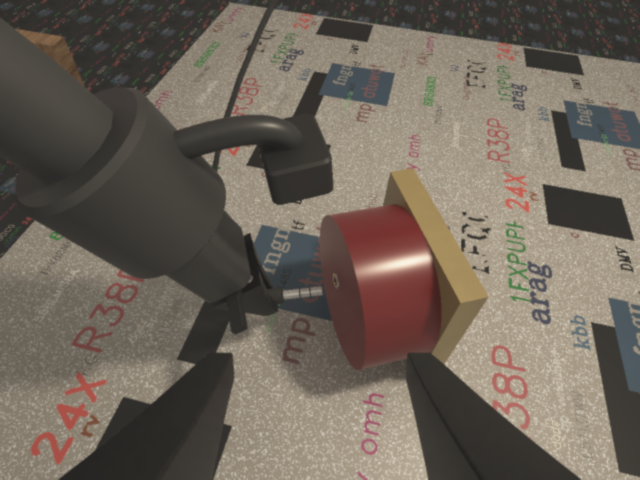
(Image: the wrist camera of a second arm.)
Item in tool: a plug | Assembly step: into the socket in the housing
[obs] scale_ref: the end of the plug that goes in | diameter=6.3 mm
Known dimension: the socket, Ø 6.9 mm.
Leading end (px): (323, 290)
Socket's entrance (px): (335, 280)
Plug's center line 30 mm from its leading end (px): (282, 295)
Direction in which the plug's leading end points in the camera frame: [0.99, -0.13, -0.07]
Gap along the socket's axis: 8.2 mm
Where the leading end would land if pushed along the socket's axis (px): (334, 288)
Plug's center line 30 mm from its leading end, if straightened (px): (282, 298)
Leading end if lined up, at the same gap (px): (324, 283)
